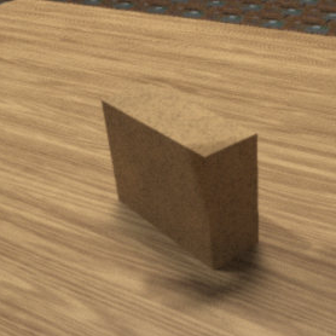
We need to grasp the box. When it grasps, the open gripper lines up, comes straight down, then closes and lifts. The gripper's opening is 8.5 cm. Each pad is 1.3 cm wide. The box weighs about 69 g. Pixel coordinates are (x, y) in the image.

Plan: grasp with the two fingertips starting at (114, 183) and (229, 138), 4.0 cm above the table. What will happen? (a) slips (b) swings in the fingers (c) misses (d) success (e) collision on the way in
d
